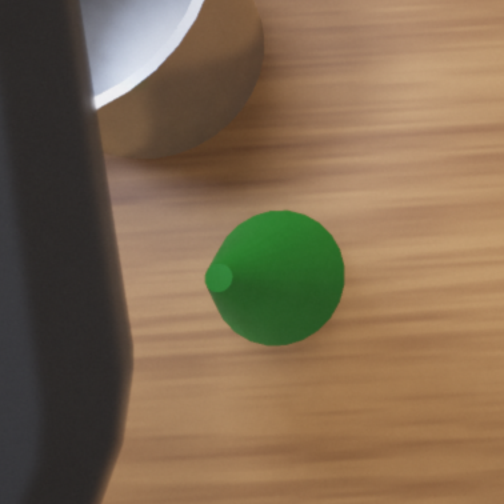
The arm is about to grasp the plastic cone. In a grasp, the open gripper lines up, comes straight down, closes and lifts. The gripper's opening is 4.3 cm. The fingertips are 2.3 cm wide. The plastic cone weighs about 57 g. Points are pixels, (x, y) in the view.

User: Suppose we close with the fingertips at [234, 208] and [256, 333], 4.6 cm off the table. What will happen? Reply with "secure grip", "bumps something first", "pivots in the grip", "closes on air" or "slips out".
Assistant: secure grip
